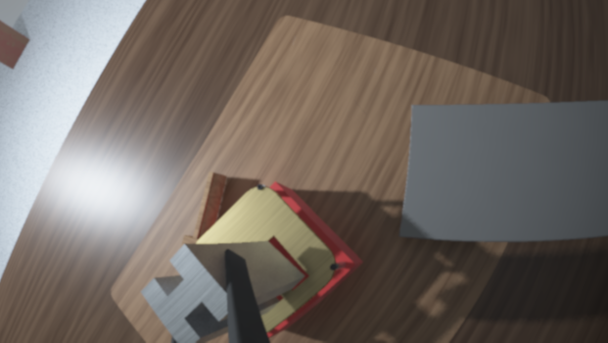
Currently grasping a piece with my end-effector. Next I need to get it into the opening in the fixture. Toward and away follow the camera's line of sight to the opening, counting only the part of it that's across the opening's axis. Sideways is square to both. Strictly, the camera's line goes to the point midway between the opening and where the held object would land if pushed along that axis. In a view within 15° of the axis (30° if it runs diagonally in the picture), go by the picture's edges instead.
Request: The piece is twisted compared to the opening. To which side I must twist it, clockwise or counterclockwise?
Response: Clockwise

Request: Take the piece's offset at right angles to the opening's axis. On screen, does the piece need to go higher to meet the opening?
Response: Yes

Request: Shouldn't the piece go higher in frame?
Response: Yes

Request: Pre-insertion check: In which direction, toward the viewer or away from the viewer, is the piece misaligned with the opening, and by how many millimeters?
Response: Toward the viewer, 3.0 mm

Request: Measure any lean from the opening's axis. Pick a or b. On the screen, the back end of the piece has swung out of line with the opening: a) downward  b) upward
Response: a

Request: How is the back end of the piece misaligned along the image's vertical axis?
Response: Tilted down
